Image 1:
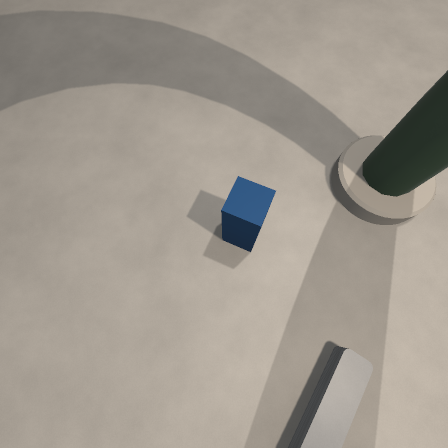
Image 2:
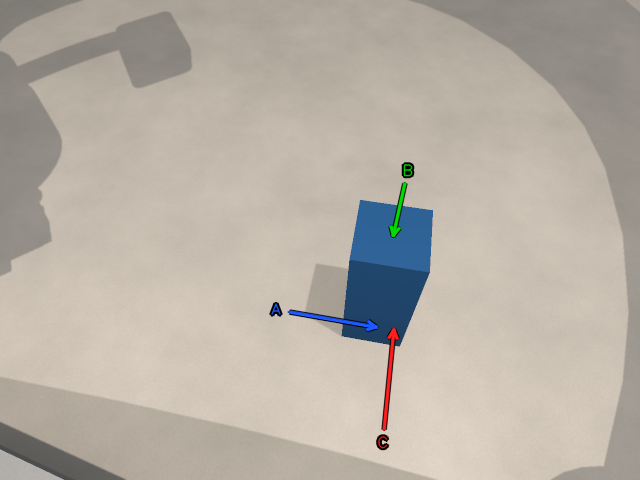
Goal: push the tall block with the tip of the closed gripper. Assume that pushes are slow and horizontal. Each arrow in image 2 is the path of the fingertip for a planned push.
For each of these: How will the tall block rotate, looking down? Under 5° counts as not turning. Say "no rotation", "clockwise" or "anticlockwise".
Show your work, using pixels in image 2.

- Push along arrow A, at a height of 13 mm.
Center of mass: (381, 280)
Path: (290, 312) to (375, 327)
Looking along the push, its line passes 12 mm right of the center of mass.
Pushing on the right turns it counterclockwise.
Answer: anticlockwise
